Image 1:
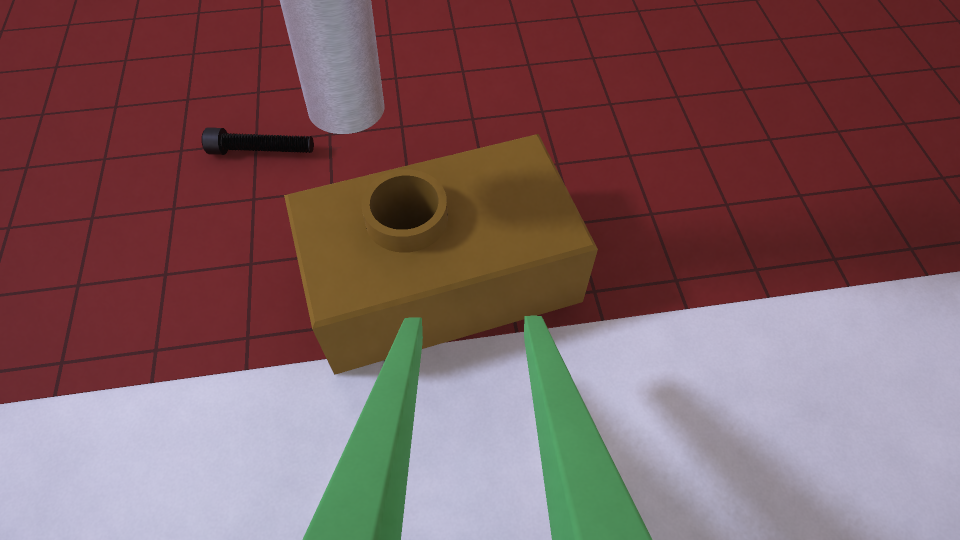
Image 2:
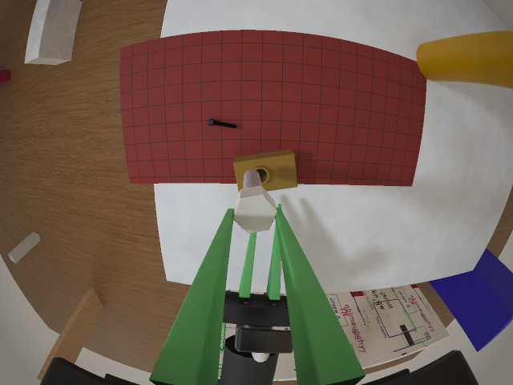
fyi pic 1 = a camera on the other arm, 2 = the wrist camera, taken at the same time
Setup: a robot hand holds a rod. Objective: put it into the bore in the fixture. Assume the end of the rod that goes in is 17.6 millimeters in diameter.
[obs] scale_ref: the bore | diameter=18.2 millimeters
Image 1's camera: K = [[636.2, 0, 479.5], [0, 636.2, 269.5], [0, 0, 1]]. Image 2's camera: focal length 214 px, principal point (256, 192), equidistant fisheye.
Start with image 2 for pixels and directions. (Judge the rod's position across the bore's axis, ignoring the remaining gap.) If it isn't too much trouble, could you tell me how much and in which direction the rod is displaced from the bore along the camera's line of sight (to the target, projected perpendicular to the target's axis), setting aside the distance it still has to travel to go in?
8 mm toward the camera
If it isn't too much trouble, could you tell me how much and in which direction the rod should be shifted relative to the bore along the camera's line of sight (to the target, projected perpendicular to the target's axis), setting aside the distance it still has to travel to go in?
8 mm away from the camera
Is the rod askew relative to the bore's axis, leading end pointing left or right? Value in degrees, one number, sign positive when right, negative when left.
-2
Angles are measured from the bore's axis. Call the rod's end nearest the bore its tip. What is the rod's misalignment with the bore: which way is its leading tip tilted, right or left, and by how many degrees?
Left, 2 degrees
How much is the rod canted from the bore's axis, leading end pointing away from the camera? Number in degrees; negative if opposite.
4
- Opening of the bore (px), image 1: (404, 201)
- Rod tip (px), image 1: (346, 108)
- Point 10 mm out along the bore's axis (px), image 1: (400, 177)
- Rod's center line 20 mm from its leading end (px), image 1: (332, 31)
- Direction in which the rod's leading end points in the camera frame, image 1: [-0.02, 0.59, 0.81]
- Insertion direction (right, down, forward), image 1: [0.00, 0.53, 0.85]
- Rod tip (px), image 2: (251, 177)
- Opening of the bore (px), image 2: (260, 175)
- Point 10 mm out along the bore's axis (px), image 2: (260, 178)
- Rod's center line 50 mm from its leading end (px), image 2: (253, 192)
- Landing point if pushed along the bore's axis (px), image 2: (251, 170)
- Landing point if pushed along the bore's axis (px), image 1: (364, 184)
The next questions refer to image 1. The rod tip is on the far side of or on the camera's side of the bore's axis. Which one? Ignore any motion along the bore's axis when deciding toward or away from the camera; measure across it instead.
Far side
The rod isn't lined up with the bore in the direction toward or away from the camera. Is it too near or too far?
Too far
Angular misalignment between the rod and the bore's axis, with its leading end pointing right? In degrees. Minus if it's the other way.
-2
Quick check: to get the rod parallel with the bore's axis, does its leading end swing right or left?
Right
